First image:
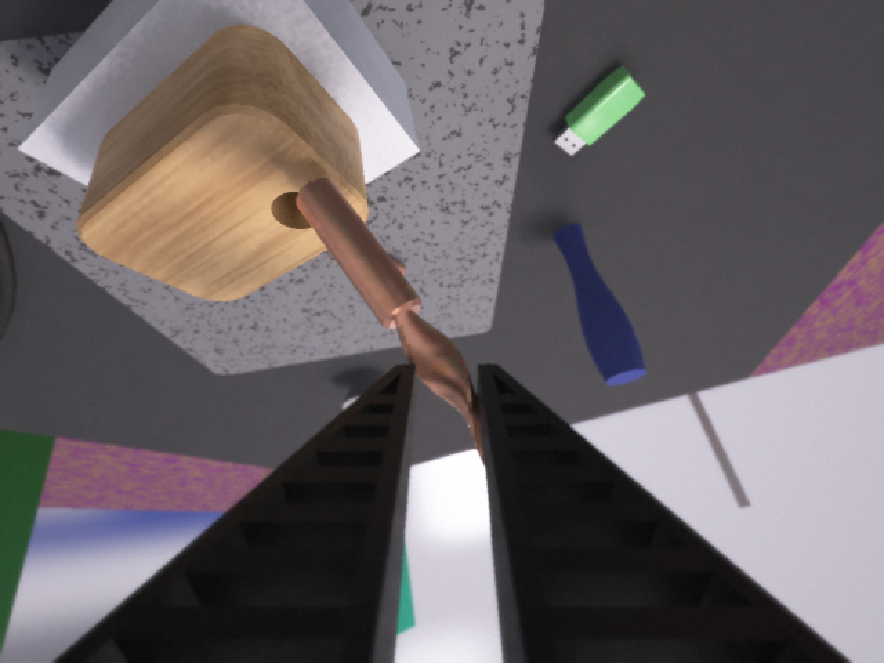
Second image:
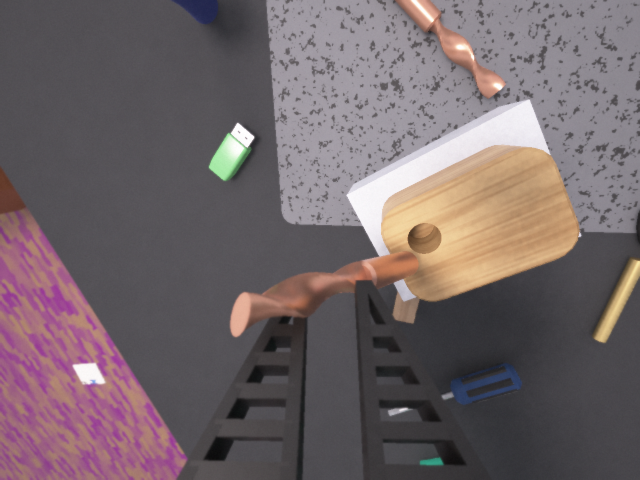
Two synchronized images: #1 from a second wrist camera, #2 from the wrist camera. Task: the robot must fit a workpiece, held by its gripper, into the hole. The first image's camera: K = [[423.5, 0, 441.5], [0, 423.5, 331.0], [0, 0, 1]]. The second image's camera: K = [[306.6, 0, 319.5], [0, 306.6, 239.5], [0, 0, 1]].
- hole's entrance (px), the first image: x=298, y=211
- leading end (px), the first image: x=313, y=191
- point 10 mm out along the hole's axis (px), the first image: x=299, y=238
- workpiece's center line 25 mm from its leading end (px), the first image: x=368, y=266
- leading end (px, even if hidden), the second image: x=406, y=263
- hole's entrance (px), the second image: x=424, y=238
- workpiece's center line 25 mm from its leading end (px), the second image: x=381, y=271
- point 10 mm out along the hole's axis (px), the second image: x=427, y=246
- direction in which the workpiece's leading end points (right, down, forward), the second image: [0.61, -0.06, 0.79]
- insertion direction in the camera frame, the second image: [0.20, -0.32, 0.93]
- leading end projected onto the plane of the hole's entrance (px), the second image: x=406, y=259
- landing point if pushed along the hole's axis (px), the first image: x=313, y=179
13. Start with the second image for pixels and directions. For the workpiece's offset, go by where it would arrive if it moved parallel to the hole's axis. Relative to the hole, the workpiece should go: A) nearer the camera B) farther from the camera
A
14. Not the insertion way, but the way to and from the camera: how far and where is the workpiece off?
7.8 mm too far from the camera
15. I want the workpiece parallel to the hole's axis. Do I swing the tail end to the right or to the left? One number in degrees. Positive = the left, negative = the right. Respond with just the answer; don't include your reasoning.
-21.0
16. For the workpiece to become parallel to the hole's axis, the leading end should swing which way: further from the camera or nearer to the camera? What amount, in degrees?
20.8° nearer
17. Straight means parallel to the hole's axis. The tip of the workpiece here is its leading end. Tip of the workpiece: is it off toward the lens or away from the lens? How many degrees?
Away from the lens, 20.8°
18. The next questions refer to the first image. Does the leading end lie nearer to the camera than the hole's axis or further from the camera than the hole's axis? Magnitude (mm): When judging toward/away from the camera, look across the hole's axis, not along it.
11.8 mm nearer
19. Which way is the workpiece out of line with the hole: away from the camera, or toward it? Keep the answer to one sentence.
It is out of line toward the camera.
